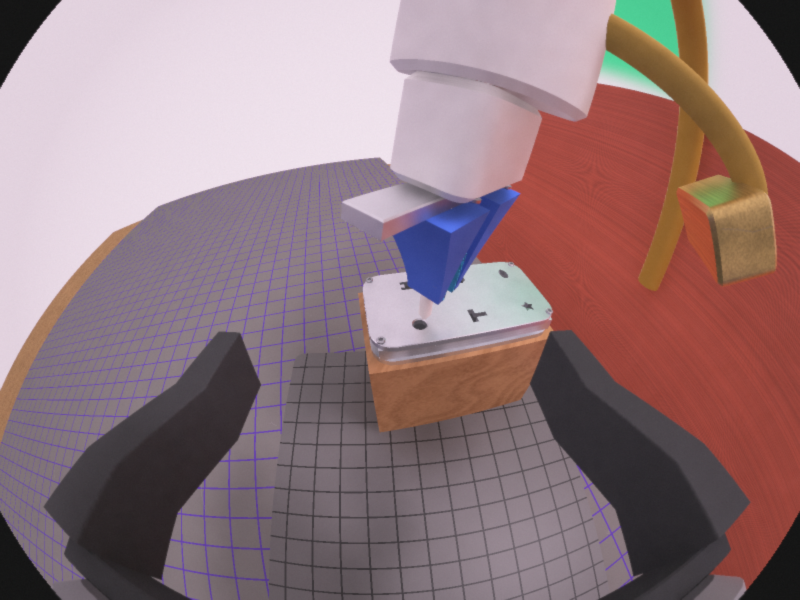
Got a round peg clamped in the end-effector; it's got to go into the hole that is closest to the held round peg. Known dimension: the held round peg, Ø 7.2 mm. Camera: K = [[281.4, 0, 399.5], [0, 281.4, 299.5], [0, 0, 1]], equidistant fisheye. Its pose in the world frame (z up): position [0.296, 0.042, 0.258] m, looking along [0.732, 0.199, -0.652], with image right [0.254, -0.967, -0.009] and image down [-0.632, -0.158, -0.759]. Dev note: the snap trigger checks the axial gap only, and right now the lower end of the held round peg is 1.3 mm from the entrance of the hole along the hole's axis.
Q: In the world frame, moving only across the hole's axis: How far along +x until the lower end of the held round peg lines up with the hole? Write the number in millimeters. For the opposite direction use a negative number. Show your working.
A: Move right ≈ -2.1 mm, along [0.15, -0.99, 0.00]
Move to the far side ≈ -3.6 mm, along [0.99, 0.15, 0.00]
x: -2.1 × 0.15 + -3.6 × 0.99 = -3.9 mm
So: -3.9
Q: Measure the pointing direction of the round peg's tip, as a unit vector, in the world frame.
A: [-0.01, 0.05, -1.00]
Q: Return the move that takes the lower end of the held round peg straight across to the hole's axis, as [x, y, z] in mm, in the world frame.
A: [-3.9, 1.5, 0.0]
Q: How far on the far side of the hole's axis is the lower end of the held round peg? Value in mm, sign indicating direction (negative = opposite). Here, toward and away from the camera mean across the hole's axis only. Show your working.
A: Tip at [424, 318], hole at [420, 323]
Gap along the axis ≈ 1.3 mm
Pushed straight in, it lands at [424, 319]
Its miss has a component of 4.5 px to the far side
Scale that way ≈ 1.26 px/mm
Offset = 4.5 / 1.26 = 3.6 mm
So: +3.6
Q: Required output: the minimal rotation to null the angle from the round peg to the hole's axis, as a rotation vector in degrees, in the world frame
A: [-3, -1, 0]
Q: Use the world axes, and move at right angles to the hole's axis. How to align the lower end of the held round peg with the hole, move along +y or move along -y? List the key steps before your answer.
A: Move right ≈ -2.1 mm, along [0.15, -0.99, 0.00]
Move to the far side ≈ -3.6 mm, along [0.99, 0.15, 0.00]
y: -2.1 × -0.99 + -3.6 × 0.15 = 1.5 mm
So: +y
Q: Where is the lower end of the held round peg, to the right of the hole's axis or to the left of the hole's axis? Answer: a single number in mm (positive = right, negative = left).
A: +2.1
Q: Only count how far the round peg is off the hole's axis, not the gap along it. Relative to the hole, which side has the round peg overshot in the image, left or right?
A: Right
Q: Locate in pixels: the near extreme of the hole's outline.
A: [419, 328]
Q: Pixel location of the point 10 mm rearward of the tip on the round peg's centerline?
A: [425, 304]
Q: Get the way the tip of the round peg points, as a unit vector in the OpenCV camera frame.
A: [-0.04, 0.76, 0.65]
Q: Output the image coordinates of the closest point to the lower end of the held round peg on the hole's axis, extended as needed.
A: [420, 322]
